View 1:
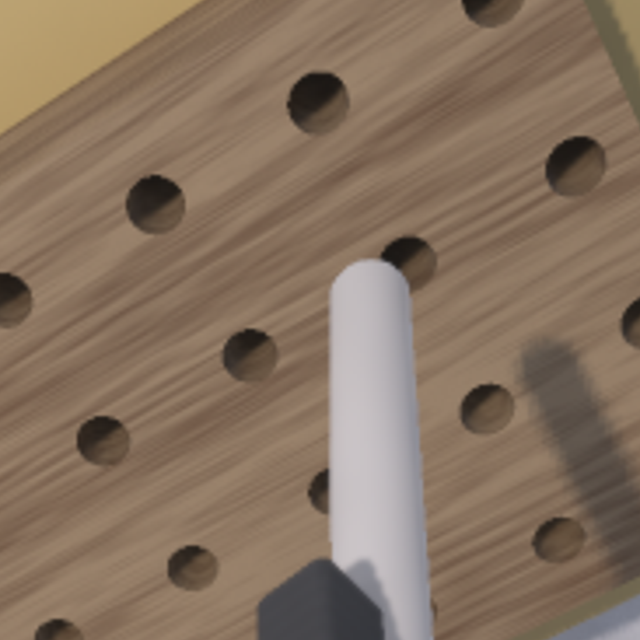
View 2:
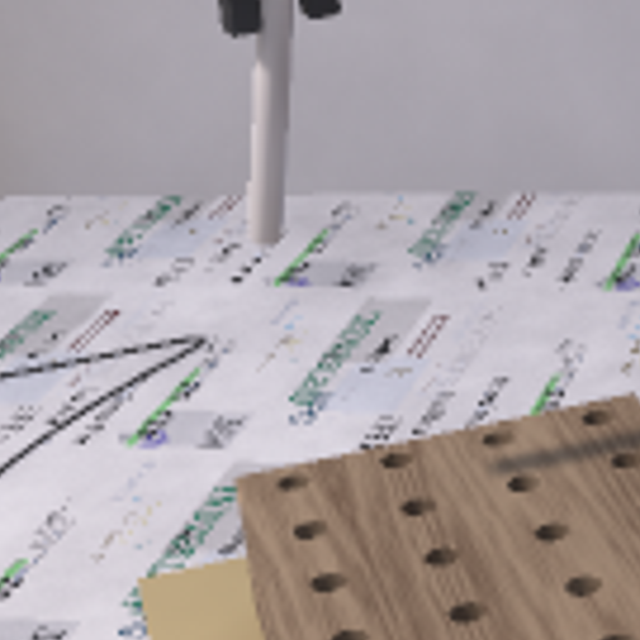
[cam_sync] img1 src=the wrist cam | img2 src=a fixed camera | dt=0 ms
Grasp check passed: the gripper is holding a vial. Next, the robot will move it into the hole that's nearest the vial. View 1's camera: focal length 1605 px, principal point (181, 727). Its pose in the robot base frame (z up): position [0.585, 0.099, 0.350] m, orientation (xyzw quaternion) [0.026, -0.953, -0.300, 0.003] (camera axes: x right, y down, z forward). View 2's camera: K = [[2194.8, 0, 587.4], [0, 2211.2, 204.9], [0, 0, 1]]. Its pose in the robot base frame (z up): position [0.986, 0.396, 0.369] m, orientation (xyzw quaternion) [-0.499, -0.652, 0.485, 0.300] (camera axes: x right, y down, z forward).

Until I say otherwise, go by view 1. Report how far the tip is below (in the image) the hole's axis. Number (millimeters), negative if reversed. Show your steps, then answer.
Tip at (369, 291), hole at (318, 103)
Gap along the axis ≈ 76.4 mm
Pushed straight in, it lands at (322, 101)
Its miss has a component of 2.3 px toward the top of the picture
Scale that way ≈ 7.41 px/mm
Offset = 2.3 / 7.41 = 0.3 mm
=> -0.3
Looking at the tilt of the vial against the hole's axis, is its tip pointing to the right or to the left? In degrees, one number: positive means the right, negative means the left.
3
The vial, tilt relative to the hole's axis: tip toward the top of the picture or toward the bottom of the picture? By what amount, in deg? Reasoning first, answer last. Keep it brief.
Tip at (369, 291)
30 mm back along its center line: (376, 478)
If it were straight, that would be at (399, 412)
The difference has a component of 69.3 px toward the bottom of the picture
At about 10.51 px/mm, that's 69.3 / 10.51 = 6.6 mm
Its tail end leans asin(6.6 / 30) = 13° that way, so its tip points toward the top of the picture
=> 13° up
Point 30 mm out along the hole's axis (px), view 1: (332, 164)
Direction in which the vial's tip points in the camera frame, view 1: [0.06, -0.74, 0.67]
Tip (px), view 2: (265, 238)
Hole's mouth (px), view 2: (310, 530)
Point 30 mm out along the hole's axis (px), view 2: (293, 419)
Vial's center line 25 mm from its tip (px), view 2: (269, 140)
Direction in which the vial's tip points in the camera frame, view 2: [-0.11, 0.89, 0.45]
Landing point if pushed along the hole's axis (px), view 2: (310, 528)
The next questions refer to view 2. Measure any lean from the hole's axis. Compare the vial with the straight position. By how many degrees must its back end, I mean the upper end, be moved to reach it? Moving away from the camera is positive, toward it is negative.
+8°
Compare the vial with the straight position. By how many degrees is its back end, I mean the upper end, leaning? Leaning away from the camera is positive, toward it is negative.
-8°
